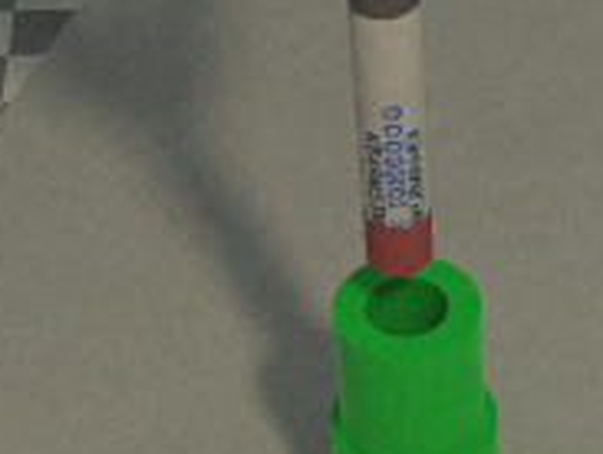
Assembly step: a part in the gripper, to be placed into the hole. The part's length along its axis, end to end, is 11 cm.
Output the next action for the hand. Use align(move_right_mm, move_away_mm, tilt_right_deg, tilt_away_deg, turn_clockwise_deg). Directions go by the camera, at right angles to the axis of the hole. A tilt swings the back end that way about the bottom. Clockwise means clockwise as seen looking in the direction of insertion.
align(0.6, -0.3, 0, 0, 0)
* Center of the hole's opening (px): (406, 306)
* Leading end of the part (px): (399, 258)
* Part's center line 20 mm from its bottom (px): (393, 158)
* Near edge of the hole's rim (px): (408, 336)
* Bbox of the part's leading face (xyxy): [373, 239, 426, 276]
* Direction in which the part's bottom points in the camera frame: [0.02, 0.60, 0.80]
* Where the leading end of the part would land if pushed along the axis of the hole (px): (402, 305)
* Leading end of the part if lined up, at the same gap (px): (403, 259)
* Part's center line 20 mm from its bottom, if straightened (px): (393, 158)
